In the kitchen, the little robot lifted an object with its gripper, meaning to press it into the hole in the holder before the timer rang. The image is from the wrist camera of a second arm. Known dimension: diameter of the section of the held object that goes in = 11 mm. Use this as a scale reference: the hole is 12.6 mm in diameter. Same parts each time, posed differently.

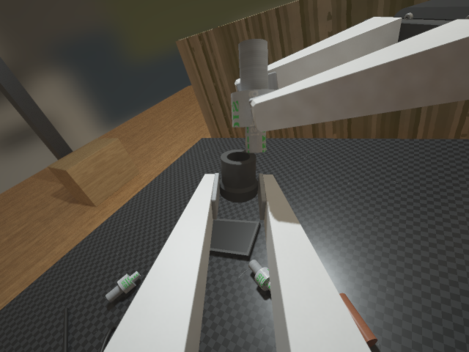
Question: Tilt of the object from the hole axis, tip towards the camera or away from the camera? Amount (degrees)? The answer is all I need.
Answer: 17 deg towards

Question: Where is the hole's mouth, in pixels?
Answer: (238, 156)

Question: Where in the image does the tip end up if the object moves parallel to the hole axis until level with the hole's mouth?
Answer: (255, 154)

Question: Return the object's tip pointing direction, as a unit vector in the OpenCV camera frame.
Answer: [0.05, 0.97, 0.22]

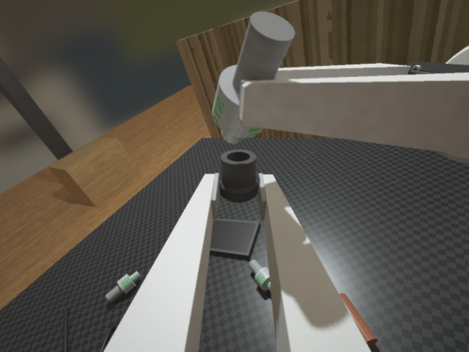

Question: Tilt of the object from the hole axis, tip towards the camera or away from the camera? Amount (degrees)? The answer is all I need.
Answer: 32 deg away

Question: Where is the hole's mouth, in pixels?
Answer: (238, 156)

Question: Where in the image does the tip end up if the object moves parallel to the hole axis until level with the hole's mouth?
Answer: (232, 159)

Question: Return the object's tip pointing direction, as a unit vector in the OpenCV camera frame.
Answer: [-0.24, 0.47, 0.85]

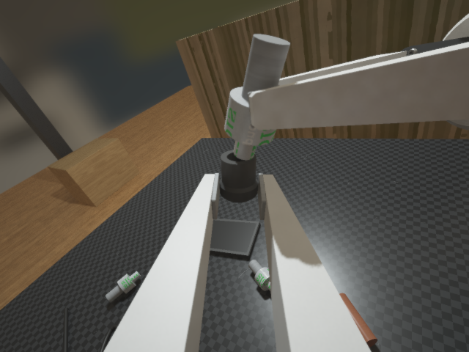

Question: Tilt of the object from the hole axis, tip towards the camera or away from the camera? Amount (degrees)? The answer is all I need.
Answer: 11 deg away

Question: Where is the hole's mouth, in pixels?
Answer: (238, 156)

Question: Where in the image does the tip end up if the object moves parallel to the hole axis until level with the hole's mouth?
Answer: (243, 158)

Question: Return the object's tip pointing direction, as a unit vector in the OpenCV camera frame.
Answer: [-0.17, 0.75, 0.64]
